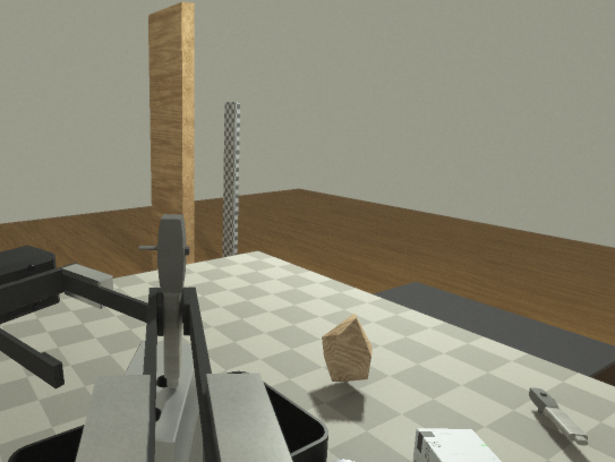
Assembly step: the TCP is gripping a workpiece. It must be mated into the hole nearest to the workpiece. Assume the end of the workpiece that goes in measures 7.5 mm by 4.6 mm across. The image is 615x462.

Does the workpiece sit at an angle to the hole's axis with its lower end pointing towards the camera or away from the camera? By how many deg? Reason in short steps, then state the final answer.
If it were straight, the workpiece would be seen about 58° from end-on
It's seen about 58° from end-on
Its top leans 58 - 58 = 0°
Answer: 0 deg
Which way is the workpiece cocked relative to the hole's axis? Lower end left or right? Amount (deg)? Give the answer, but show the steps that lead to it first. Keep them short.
Lower end at (173, 383)
50 mm back along its center line: (172, 263)
If it were straight, that would be at (172, 263)
The difference has a component of 0.1 px right
At about 2.65 px/mm, that's 0.1 / 2.65 = 0.0 mm
Its top leans asin(0.0 / 50) = 0° that way
Answer: 0 deg
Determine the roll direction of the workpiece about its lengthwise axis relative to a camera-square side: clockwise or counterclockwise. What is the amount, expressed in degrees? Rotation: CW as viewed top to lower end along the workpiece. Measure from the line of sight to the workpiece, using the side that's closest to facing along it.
8 deg clockwise
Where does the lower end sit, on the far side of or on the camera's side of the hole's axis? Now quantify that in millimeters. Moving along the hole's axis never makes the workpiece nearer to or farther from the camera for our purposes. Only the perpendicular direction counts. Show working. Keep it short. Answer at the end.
Lower end at (173, 383), hole at (164, 381)
Gap along the axis ≈ 1.3 mm
Pushed straight in, it lands at (173, 386)
Its miss has a component of 5.2 px towards the camera
Scale that way ≈ 1.39 px/mm
Offset = 5.2 / 1.39 = 3.7 mm
Answer: 3.7 mm to the camera's side
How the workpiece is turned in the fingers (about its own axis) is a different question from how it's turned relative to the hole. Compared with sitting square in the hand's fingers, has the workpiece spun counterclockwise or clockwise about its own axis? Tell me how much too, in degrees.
9 deg clockwise
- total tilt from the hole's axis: 0 deg
